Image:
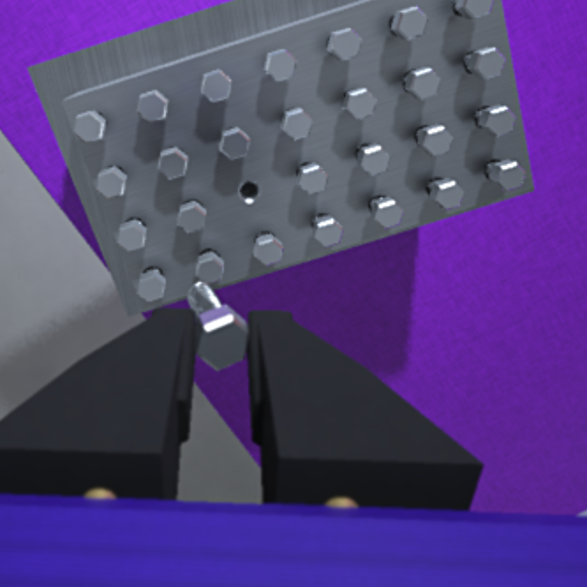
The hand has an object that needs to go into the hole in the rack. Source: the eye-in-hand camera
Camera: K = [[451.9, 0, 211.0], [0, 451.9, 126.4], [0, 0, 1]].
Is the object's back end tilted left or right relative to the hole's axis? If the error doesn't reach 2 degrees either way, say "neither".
Right
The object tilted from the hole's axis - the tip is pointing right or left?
Left
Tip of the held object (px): (200, 294)
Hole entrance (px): (249, 191)
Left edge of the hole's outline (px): (240, 193)
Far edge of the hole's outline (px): (251, 200)
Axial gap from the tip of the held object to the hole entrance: 86 mm
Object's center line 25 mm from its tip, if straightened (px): (201, 353)
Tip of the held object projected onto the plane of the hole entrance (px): (197, 193)
